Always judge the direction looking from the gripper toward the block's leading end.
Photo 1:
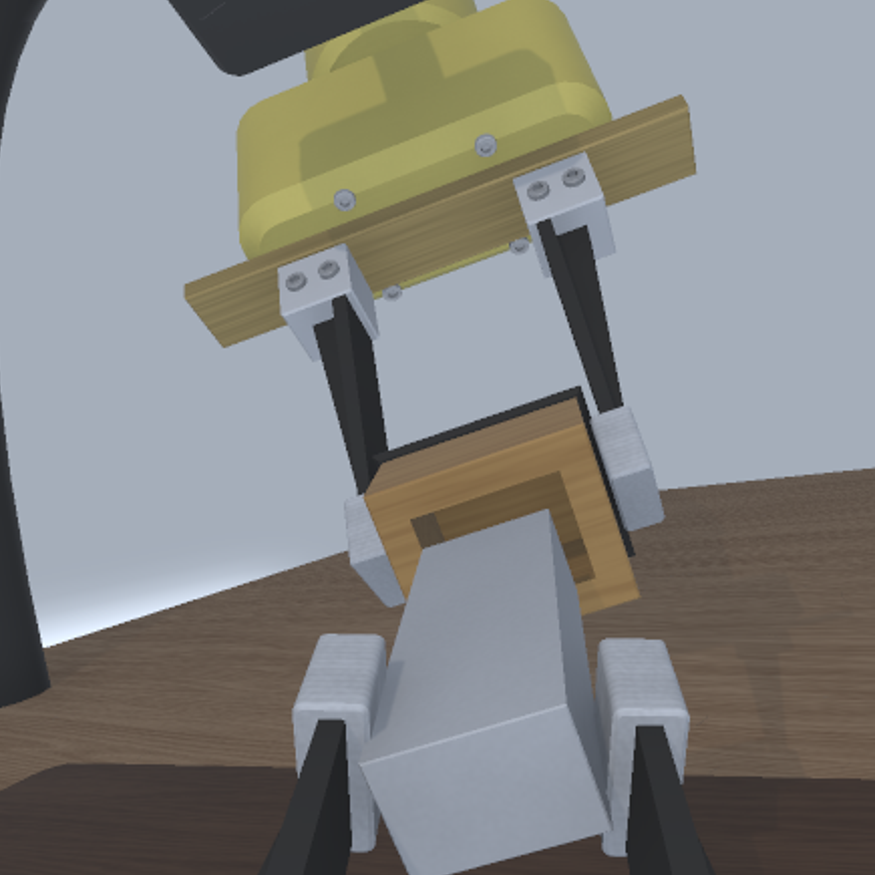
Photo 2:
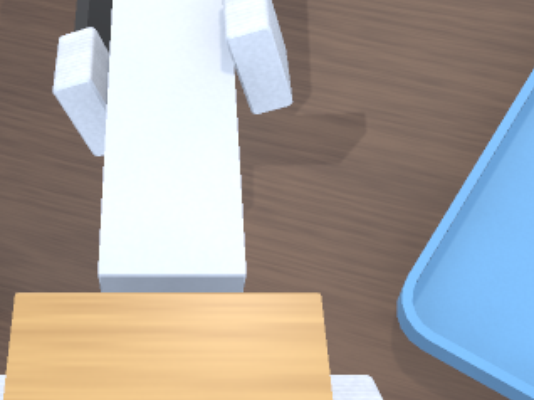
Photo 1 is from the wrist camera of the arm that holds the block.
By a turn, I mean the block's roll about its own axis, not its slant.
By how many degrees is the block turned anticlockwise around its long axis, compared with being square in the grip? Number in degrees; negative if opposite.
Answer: +20
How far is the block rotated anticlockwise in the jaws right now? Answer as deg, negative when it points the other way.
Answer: +20
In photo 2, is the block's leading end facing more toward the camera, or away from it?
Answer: Toward
